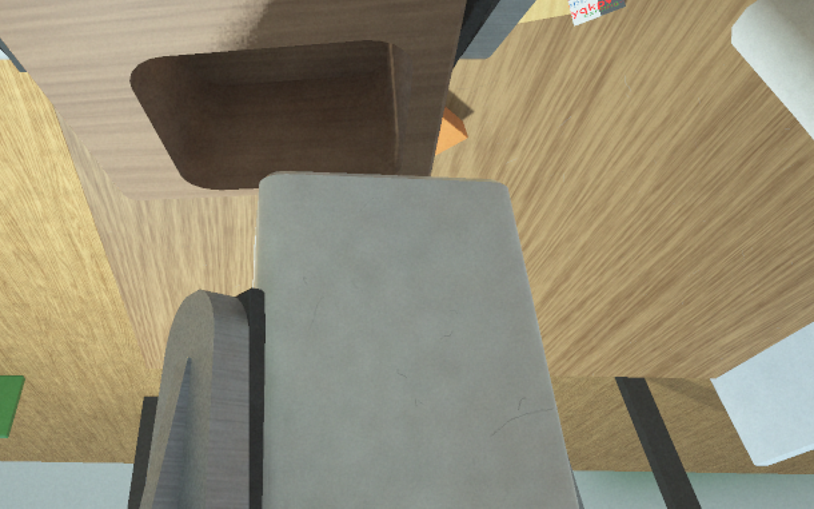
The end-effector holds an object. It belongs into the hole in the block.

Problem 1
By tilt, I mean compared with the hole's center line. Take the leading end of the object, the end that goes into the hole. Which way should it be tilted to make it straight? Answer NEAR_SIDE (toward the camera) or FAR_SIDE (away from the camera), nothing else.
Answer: FAR_SIDE
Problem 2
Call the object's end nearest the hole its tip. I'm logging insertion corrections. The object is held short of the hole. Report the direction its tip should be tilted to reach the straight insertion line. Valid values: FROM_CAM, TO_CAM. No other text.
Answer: FROM_CAM
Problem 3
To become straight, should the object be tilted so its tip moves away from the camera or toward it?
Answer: It should be tilted so its tip moves away from the camera.
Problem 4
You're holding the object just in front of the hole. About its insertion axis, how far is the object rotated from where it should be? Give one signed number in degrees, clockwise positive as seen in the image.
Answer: +11°
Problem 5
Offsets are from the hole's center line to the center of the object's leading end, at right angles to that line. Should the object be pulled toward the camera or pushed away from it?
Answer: pulled
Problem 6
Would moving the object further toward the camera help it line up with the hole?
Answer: Yes
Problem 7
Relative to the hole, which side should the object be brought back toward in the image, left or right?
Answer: Left
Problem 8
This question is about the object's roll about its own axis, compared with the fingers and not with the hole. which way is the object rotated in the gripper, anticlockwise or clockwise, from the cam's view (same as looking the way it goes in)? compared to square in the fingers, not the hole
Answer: anticlockwise
